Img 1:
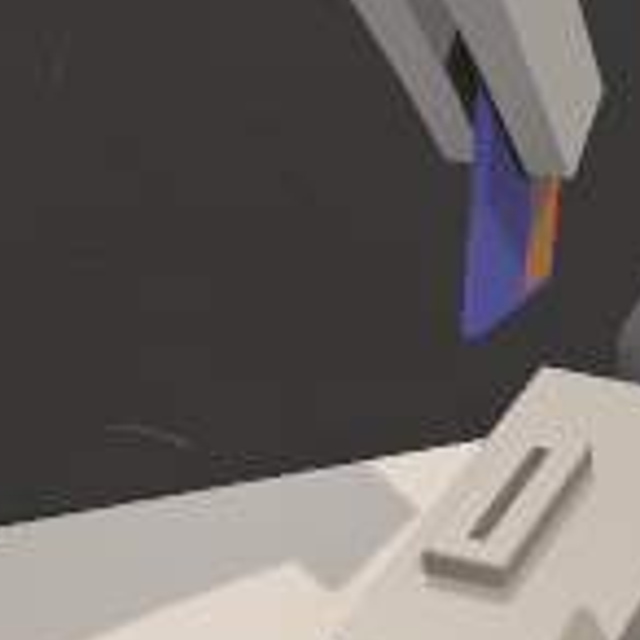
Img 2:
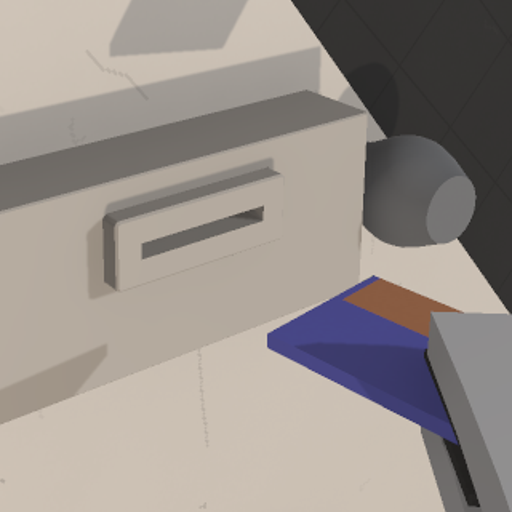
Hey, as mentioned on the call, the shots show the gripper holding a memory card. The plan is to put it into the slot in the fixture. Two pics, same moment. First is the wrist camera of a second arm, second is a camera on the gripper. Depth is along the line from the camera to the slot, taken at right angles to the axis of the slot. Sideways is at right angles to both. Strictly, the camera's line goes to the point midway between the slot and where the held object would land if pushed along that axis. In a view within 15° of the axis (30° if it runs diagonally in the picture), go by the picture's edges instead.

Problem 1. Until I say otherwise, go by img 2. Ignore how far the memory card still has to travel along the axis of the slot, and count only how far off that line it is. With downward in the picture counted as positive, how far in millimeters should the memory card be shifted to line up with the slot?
-1 mm

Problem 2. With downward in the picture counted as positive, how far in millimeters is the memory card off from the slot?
+1 mm

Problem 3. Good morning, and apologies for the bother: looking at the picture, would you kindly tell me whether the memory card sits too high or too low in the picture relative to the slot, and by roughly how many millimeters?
Too low, by 1 mm

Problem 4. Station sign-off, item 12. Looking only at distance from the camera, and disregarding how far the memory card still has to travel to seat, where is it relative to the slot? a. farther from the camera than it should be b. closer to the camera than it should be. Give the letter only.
b

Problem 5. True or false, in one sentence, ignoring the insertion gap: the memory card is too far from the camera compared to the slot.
False, it is not too far from the camera.

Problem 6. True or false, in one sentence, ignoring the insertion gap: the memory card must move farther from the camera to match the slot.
True, it must move farther from the camera.

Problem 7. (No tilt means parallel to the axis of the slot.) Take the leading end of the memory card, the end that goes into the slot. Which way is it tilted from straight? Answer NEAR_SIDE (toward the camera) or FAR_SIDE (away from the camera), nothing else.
NEAR_SIDE

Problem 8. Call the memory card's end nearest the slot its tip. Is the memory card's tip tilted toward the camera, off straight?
Yes.

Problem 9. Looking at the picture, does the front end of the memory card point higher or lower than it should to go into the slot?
lower
